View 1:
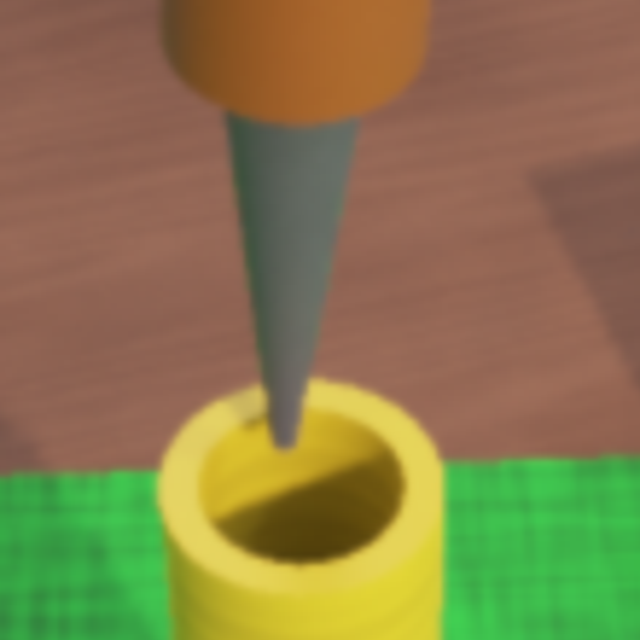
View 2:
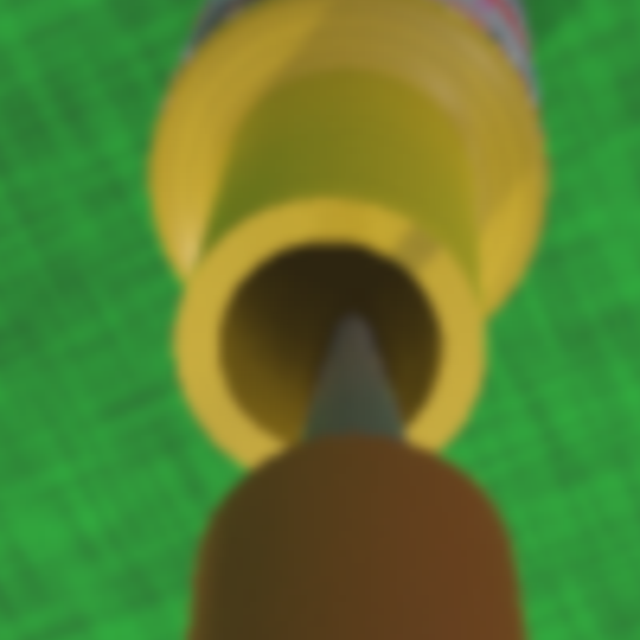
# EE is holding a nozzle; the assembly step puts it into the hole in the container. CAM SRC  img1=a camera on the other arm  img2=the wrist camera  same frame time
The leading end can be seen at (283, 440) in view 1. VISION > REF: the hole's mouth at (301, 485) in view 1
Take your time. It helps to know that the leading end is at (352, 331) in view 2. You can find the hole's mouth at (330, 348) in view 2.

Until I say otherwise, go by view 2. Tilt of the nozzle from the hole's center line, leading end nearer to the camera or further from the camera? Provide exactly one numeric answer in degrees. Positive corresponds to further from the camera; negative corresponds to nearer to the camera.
-2
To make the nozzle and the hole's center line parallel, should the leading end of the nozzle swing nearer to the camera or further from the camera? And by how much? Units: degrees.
Further, 2°
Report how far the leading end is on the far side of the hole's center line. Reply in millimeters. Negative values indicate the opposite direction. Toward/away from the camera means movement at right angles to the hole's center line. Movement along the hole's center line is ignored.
-2
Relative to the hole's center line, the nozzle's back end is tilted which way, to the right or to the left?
Right
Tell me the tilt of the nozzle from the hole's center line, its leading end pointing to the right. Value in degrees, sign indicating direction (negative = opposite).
-2
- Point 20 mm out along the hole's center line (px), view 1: (296, 300)
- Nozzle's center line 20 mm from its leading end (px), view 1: (288, 247)
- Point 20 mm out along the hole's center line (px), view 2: (318, 452)
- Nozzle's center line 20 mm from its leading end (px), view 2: (354, 444)
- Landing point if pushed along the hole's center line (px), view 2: (353, 320)
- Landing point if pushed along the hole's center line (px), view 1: (284, 462)
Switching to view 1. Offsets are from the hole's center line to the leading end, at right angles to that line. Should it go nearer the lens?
Yes
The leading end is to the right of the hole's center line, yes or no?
No
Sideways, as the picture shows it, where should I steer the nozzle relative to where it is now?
Further right
